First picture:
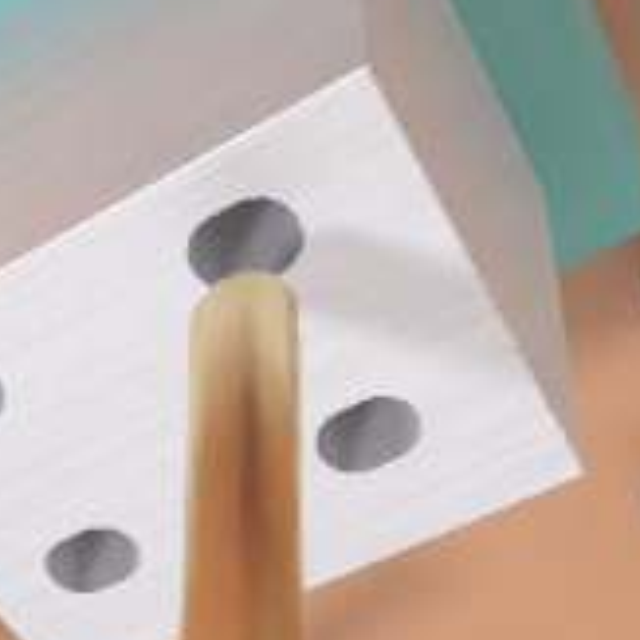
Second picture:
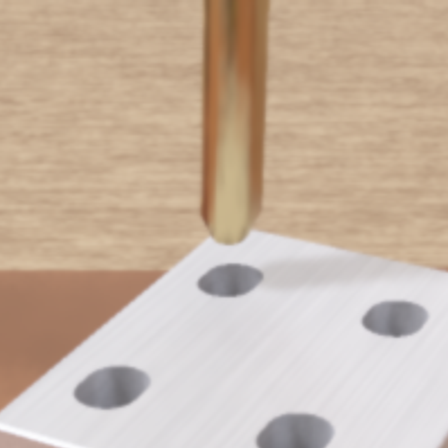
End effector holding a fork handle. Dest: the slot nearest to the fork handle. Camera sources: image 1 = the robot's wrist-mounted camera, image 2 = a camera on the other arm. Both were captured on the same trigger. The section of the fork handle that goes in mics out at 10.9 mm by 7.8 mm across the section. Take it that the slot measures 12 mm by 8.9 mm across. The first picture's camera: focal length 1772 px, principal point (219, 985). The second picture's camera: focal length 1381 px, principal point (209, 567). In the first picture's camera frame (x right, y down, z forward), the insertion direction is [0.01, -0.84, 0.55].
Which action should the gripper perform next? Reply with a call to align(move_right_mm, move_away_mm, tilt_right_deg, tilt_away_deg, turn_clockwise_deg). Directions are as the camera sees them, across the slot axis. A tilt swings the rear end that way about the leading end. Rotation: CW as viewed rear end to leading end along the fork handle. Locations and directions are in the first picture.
align(0.1, 0.0, 0, 0, 0)
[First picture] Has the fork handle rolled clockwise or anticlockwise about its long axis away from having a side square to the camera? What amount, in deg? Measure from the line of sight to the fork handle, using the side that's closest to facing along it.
30.5 deg anticlockwise
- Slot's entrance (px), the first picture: (245, 245)
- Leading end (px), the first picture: (244, 291)
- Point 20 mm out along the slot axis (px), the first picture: (244, 377)
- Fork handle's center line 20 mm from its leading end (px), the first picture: (243, 430)
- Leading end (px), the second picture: (231, 236)
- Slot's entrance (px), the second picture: (230, 280)
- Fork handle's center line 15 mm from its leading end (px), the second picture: (233, 138)
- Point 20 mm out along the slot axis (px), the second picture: (233, 152)
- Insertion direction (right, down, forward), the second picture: [-0.01, 0.79, 0.61]
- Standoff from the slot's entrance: 7 mm
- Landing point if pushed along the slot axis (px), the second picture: (230, 280)
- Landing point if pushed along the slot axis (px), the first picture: (244, 246)
